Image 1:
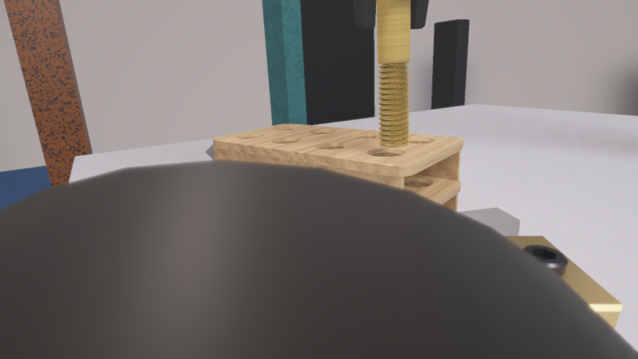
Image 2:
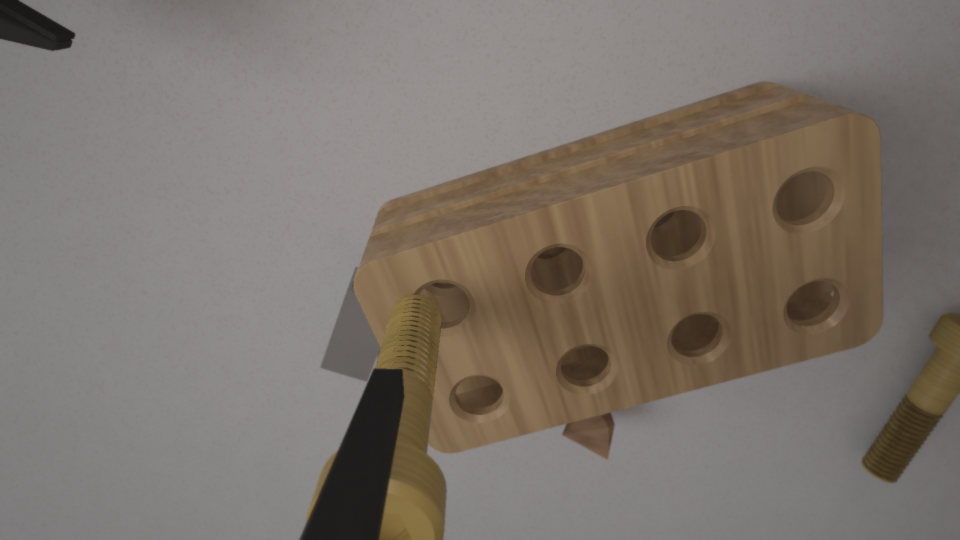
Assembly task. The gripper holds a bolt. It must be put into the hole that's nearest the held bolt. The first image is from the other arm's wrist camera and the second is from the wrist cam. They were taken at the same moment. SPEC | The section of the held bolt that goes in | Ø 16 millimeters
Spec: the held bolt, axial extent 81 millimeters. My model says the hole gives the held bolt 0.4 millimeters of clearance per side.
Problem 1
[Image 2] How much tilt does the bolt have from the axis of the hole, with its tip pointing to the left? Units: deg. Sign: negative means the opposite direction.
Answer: -1
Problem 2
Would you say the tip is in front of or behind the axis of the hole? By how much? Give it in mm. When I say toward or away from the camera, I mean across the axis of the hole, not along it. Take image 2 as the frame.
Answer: 0.0 mm
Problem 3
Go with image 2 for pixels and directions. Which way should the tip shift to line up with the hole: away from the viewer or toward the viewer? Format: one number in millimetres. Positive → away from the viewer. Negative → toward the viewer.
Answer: 0.0
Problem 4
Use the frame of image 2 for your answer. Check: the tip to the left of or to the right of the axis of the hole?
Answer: left
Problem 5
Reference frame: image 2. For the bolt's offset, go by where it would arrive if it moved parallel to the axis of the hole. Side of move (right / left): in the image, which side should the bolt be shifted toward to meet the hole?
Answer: Right
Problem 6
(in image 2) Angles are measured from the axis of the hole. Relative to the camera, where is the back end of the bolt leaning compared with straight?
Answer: Toward the camera
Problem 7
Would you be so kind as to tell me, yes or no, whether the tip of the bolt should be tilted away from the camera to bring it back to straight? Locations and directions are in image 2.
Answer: No
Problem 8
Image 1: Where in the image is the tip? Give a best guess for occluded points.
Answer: [394, 143]
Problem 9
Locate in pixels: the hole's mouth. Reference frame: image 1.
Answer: [385, 152]
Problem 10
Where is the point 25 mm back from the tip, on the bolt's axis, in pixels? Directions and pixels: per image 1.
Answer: [394, 95]
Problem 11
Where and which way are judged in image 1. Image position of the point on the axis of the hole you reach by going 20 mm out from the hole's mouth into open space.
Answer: [385, 115]
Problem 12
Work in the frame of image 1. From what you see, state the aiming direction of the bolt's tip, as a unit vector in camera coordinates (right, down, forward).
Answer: [0.07, 0.94, 0.32]
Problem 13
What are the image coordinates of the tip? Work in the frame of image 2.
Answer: [416, 316]
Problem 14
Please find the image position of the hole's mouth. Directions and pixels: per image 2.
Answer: [442, 308]
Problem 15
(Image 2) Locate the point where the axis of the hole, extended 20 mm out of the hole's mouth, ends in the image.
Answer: [440, 344]
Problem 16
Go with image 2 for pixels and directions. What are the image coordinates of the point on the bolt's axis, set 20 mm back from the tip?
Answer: [409, 351]
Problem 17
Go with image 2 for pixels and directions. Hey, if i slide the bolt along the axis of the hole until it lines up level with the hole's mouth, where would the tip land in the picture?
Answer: [417, 306]
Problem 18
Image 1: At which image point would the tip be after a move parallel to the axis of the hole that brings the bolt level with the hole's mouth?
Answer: [394, 154]
